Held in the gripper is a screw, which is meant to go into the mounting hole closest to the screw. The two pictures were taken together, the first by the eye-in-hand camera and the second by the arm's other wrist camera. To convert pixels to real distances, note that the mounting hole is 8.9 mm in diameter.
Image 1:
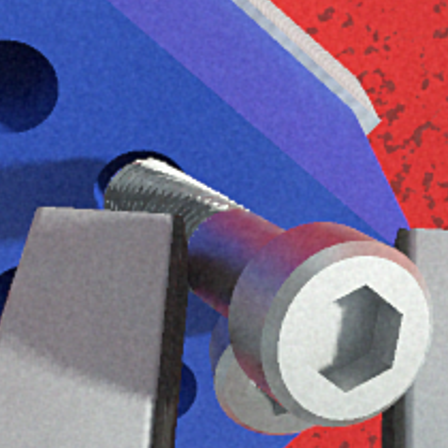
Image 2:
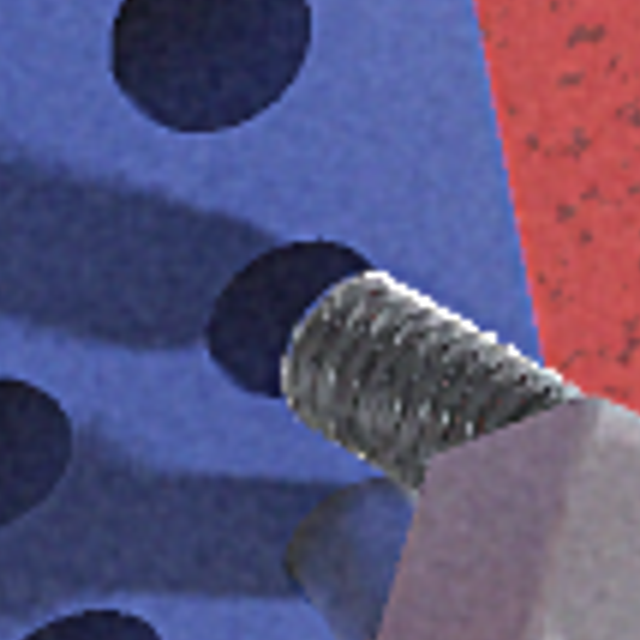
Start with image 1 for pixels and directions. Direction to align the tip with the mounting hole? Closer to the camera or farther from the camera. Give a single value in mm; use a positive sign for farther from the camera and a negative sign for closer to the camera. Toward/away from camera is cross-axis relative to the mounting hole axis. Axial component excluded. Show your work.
Image 1: tip at (143, 201), mounting hole at (142, 193)
Image 2: tip at (339, 347), mounting hole at (296, 320)
Let g be the gap along the axis, d the offset away from image 1's camera, and s the offset to the right in image 1
s ≈ 0.0 mm
In image 1 it looks 0.8 mm out along the axis: 0.44 g + 0.9 d = 0.8
In image 2 it looks 2.1 mm out along the axis: 0.66 g + 0.4 d + 0.63 s = 2.1
Solving: g = 3.8 mm, d = -0.9 mm
Answer: +0.9
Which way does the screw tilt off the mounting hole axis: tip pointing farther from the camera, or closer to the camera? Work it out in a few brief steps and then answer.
Tip at (143, 201)
30 mm back along its center line: (281, 290)
If it were straight, that would be at (161, 391)
The difference has a component of 71.3 px closer to the camera
At about 11.91 px/mm, that's 71.3 / 11.91 = 6.0 mm
Its back end leans asin(6.0 / 30) = 12° that way, so its tip points farther from the camera
Answer: Farther
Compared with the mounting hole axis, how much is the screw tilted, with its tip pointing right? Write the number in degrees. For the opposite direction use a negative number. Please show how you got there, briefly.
Tip at (143, 201)
30 mm back along its center line: (281, 290)
If it were straight, that would be at (161, 391)
The difference has a component of 128.3 px right
At about 14.18 px/mm, that's 128.3 / 14.18 = 9.0 mm
Its back end leans asin(9.0 / 30) = 17° that way, so its tip points left
Answer: -17
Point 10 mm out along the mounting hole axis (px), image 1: (147, 243)
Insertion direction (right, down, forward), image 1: [-0.15, -0.47, 0.87]
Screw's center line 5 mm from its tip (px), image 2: (418, 393)
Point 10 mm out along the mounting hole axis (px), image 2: (384, 442)
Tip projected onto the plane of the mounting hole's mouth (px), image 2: (306, 302)
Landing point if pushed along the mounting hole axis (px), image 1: (141, 183)
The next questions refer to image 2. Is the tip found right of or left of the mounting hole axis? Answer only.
Right
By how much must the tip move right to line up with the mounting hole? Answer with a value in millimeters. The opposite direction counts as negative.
-0.9
